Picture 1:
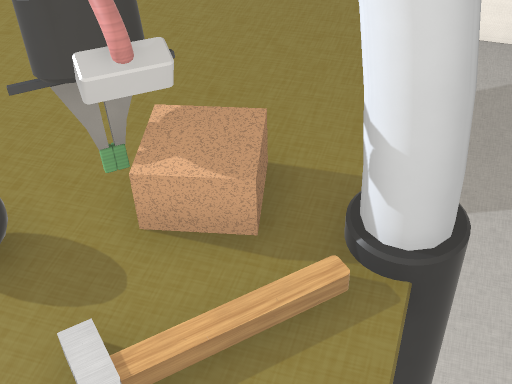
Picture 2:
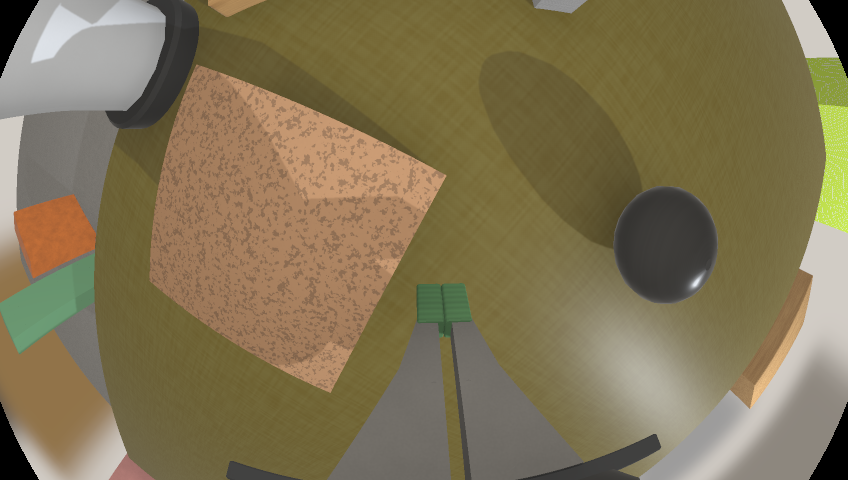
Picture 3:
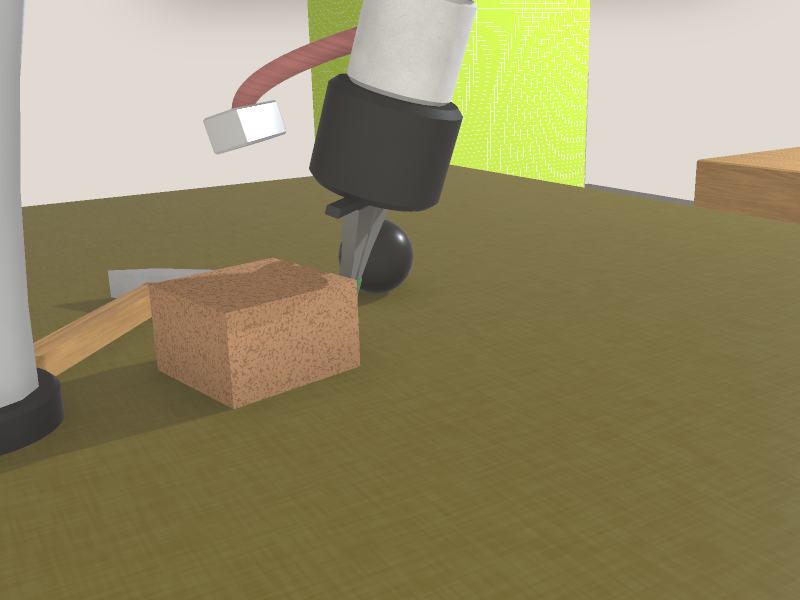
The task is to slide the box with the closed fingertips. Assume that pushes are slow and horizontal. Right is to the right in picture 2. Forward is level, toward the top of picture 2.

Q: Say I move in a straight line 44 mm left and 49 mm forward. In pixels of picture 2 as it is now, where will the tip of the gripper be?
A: (326, 174)

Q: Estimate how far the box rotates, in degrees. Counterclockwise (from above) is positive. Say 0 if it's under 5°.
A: 20
